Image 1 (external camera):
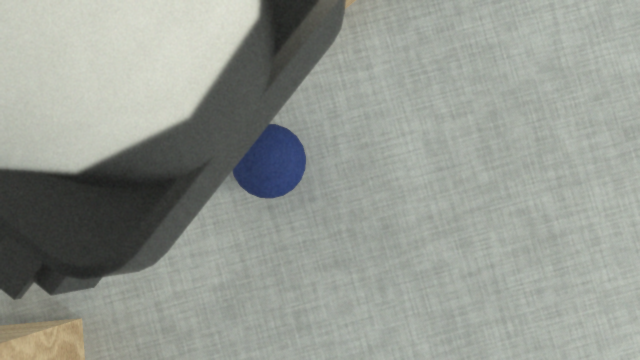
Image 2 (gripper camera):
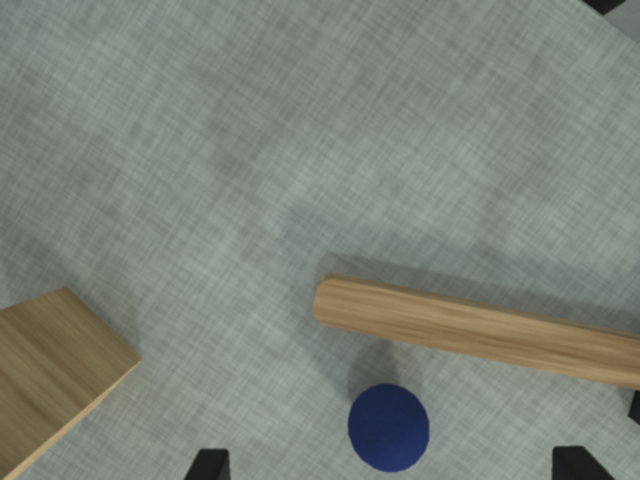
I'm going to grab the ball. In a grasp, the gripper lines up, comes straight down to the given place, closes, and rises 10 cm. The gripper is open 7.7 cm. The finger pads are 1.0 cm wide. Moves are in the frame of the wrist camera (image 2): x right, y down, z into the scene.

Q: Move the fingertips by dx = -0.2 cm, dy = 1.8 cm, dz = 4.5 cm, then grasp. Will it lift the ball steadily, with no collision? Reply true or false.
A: false

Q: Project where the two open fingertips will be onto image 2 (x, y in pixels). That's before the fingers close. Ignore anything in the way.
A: [250, 455] and [474, 453]

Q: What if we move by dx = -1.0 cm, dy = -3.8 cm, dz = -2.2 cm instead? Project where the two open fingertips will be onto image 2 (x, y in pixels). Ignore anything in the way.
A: [156, 339] and [557, 331]

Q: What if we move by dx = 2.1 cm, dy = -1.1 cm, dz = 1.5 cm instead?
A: [318, 405] and [601, 401]
